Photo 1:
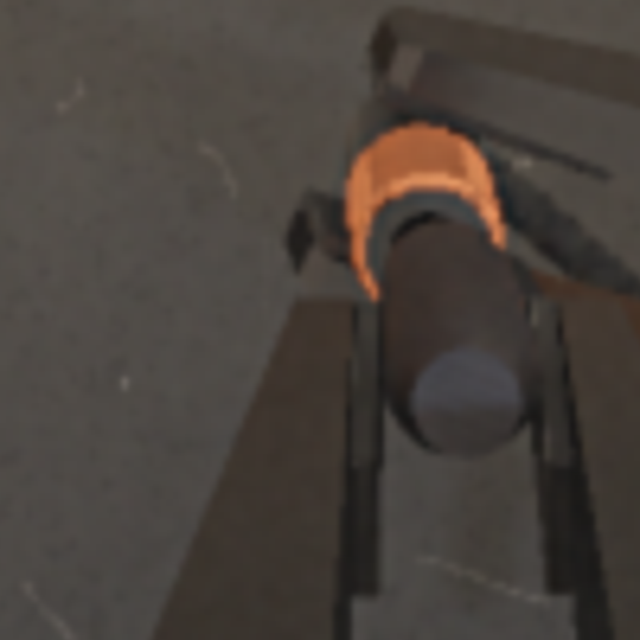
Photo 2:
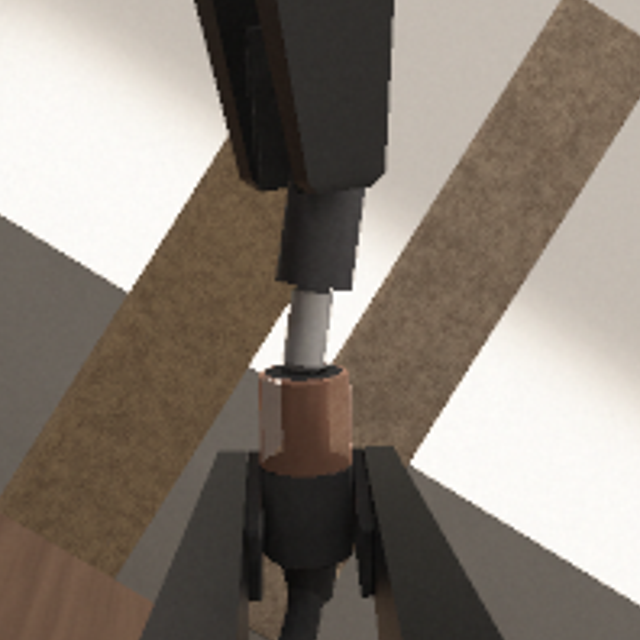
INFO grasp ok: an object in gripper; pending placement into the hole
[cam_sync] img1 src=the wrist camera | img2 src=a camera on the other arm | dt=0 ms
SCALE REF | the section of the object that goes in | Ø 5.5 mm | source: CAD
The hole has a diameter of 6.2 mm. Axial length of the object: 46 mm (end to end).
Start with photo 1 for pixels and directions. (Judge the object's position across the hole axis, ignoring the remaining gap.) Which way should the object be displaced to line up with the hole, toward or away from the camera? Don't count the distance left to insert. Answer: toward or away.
toward
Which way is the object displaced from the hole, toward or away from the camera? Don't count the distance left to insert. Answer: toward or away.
away
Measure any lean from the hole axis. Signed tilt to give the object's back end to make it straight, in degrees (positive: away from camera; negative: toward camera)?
+11°
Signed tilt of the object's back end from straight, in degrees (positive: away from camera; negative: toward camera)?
-11°
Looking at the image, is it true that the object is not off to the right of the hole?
No
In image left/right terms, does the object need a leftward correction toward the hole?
Yes
